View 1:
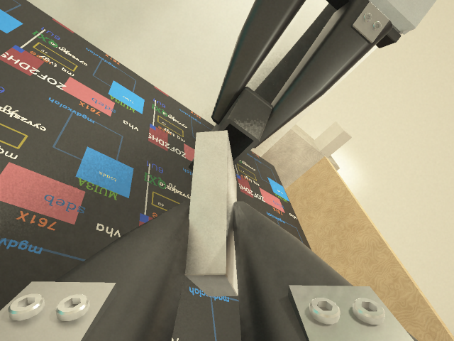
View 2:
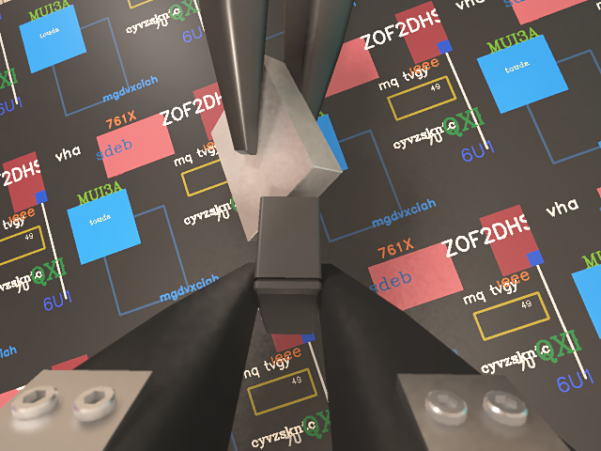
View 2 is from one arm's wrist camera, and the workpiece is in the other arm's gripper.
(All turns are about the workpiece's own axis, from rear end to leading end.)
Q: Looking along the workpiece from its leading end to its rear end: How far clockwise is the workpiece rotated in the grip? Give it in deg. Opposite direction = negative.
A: 8

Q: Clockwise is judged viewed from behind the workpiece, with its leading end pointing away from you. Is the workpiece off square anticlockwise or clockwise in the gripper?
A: anticlockwise

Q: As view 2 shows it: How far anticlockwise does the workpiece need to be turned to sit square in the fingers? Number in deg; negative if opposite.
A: 8

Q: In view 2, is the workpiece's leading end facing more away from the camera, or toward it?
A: toward

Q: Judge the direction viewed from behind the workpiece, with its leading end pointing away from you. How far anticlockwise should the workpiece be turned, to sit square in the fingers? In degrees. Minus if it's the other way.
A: -8
